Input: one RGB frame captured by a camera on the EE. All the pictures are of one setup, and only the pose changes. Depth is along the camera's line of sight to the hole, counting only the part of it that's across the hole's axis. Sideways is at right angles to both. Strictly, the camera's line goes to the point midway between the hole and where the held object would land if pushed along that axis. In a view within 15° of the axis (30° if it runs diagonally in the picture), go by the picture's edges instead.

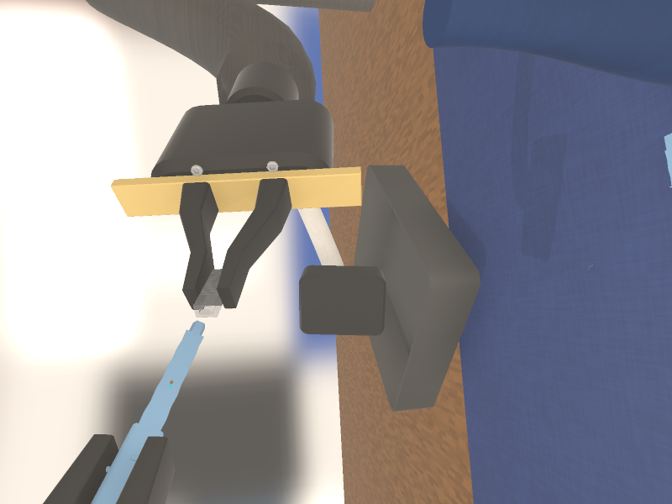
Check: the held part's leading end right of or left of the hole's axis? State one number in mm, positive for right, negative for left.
+0.2
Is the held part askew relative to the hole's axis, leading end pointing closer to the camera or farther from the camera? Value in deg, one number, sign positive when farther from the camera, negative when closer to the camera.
0
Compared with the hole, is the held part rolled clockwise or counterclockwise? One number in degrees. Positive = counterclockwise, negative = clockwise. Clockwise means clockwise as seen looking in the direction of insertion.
-33
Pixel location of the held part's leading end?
[199, 323]
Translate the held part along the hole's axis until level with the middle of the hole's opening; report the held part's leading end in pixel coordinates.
[205, 312]
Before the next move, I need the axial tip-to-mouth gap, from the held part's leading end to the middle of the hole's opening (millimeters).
6.1

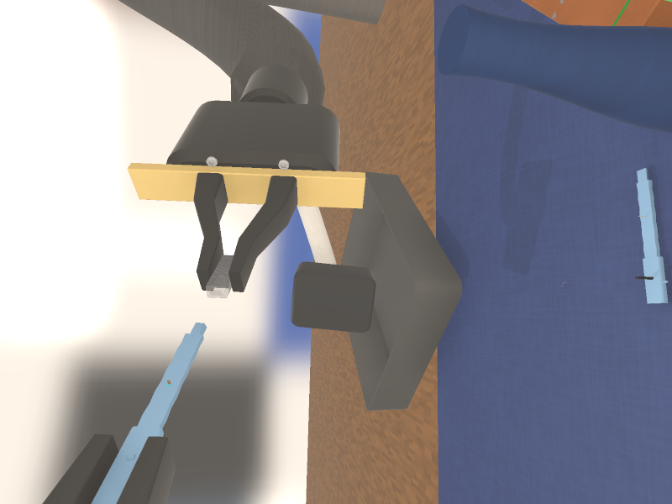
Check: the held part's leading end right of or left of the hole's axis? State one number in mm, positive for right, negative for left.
0.0
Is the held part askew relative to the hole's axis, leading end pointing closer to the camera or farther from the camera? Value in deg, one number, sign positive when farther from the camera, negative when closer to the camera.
0
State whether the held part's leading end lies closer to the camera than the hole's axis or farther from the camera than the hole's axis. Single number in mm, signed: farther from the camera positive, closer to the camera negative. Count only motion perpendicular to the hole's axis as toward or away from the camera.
0.0
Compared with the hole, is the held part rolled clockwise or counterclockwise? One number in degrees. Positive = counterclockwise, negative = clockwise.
0
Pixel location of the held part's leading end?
[200, 324]
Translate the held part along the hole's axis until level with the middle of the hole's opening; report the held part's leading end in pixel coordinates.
[216, 292]
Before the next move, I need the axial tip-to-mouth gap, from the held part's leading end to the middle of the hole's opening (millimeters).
18.6

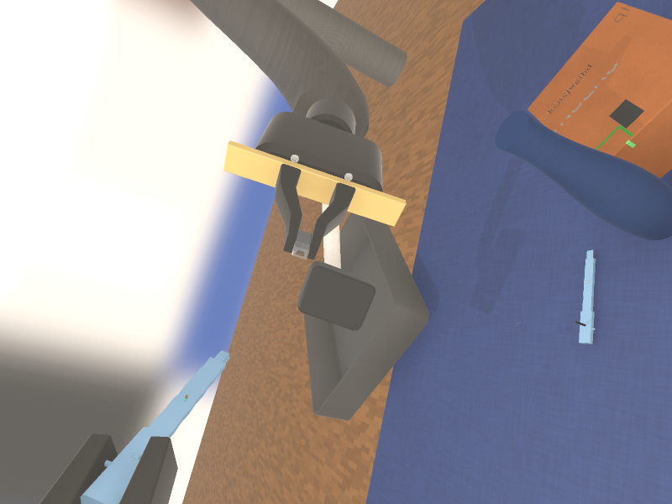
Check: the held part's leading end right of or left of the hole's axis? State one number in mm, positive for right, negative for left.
-17.9
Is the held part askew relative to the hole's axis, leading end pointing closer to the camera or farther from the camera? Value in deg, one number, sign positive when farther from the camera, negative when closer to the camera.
+5
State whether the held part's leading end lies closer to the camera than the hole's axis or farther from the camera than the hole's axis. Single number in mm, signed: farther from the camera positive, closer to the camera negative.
+13.6
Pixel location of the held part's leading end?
[224, 353]
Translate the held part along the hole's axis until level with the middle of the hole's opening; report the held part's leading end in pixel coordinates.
[257, 268]
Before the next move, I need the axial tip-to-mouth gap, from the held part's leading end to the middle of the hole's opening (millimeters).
67.0

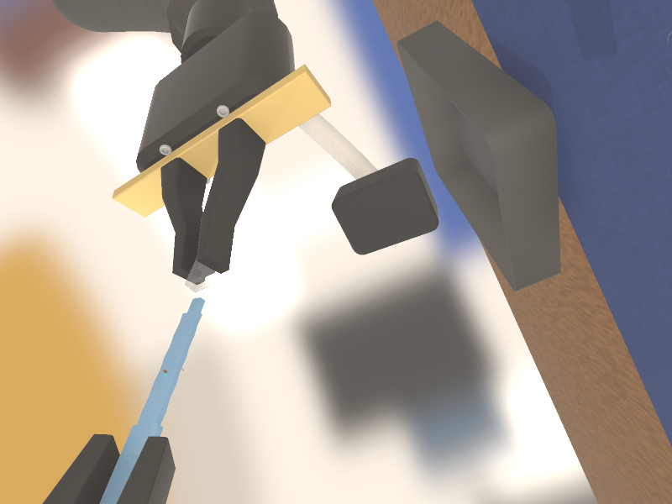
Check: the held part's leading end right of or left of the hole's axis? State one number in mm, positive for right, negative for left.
+2.0
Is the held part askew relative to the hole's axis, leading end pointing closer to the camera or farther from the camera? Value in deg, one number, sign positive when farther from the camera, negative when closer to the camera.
0
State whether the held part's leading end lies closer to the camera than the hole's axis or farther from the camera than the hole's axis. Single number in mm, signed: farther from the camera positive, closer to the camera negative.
-8.2
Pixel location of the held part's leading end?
[198, 299]
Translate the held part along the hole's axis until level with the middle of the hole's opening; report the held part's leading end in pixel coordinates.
[208, 272]
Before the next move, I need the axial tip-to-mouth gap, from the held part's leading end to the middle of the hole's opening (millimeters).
11.9

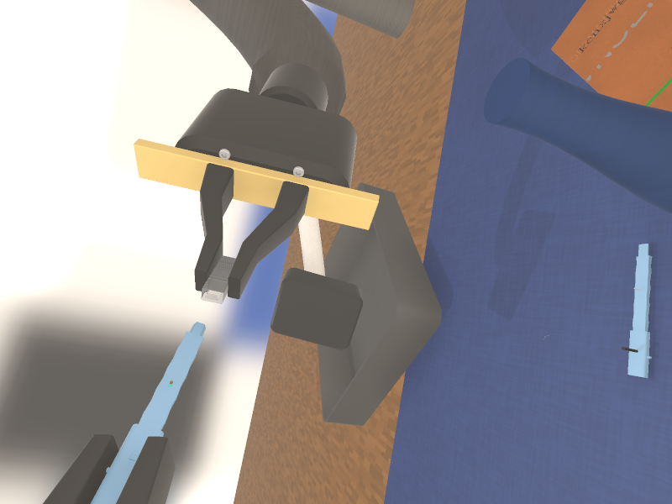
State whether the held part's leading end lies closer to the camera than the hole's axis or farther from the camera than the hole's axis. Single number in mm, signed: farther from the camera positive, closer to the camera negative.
+3.2
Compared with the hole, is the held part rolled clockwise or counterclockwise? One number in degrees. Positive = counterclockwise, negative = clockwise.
-11
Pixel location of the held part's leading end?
[200, 324]
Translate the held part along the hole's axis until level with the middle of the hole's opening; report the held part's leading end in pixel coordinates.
[211, 304]
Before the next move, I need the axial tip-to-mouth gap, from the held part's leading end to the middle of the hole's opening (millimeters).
11.4

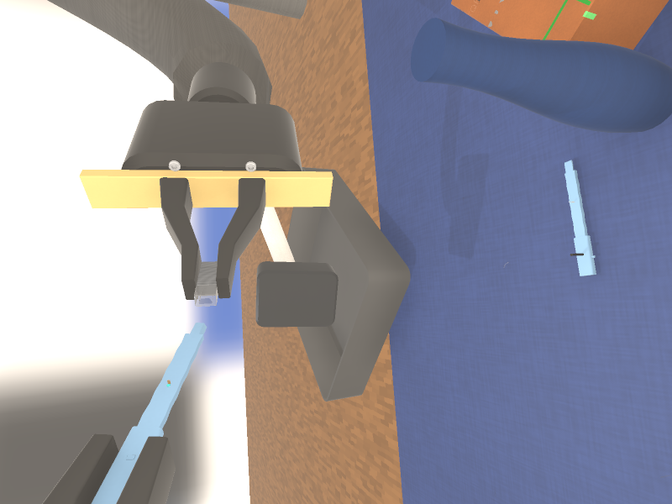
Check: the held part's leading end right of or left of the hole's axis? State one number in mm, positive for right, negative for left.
-0.3
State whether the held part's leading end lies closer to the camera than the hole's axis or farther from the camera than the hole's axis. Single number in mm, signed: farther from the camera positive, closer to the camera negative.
-1.4
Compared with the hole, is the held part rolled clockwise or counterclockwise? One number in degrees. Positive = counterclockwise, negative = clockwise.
+2
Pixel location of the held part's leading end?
[200, 324]
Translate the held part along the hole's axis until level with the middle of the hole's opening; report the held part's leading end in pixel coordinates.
[204, 297]
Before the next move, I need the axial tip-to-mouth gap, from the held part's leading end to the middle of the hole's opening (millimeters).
15.3

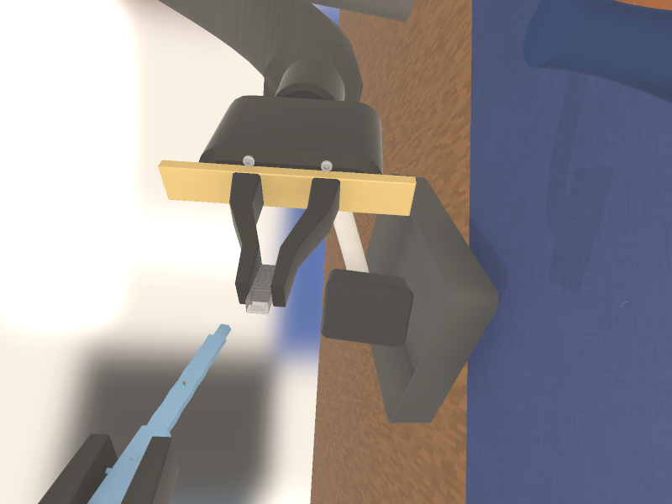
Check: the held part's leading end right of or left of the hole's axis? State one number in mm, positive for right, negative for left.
-7.1
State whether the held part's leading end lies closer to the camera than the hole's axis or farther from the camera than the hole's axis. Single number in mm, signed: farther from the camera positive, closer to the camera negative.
+8.0
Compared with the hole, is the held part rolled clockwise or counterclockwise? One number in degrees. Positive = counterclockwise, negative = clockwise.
+1
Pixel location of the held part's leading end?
[225, 326]
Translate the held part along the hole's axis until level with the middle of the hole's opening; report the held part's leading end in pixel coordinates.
[229, 317]
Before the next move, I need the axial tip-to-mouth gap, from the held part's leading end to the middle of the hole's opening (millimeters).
4.6
